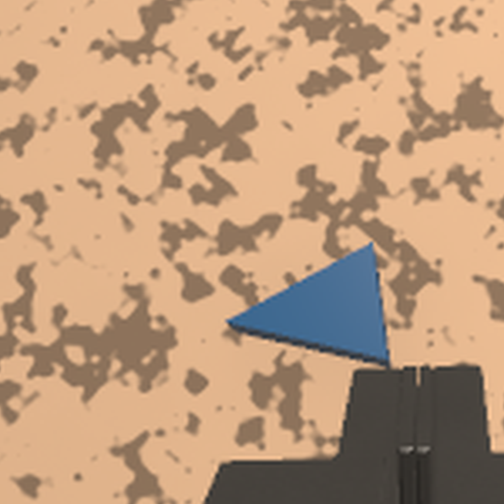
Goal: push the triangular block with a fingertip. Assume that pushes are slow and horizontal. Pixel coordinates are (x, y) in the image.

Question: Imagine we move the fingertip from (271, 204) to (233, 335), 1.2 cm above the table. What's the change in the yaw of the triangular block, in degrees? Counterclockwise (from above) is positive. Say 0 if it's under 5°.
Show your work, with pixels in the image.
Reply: In the image, it goes mostly down.
The center of mass is at (332, 313).
The push's line passes left of the center of mass.
Pushing down, left of the center of mass, turns it counterclockwise.
Answer: 33
